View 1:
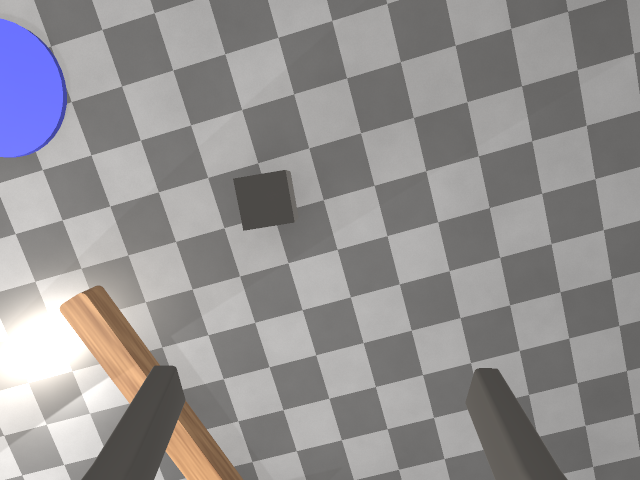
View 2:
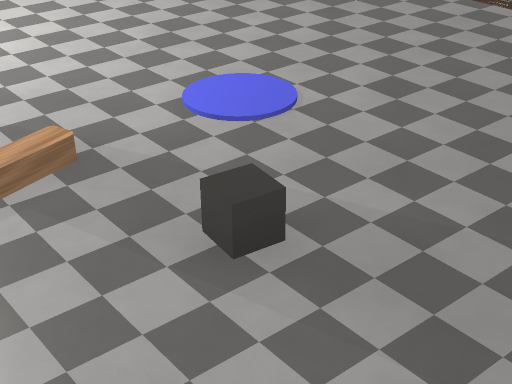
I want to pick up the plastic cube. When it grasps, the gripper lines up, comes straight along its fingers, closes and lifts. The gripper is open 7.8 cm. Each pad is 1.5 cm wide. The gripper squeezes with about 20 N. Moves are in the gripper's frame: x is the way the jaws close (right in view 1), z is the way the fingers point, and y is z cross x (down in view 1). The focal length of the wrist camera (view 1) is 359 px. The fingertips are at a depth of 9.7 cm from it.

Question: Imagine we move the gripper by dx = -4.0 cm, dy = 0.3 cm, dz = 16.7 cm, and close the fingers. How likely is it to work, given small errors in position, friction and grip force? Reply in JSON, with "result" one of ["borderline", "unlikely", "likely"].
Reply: {"result": "likely"}

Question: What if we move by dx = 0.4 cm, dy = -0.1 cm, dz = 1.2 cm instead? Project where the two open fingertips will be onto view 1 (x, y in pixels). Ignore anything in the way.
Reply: [206, 348] and [469, 350]

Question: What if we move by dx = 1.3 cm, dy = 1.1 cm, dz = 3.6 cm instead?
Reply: [254, 325] and [464, 326]

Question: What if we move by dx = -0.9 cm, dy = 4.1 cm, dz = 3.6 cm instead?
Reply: [210, 377] and [398, 379]

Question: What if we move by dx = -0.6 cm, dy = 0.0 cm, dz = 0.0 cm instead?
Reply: [158, 384] and [446, 387]

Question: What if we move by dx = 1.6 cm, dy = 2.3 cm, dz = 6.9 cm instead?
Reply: [276, 295] and [442, 296]
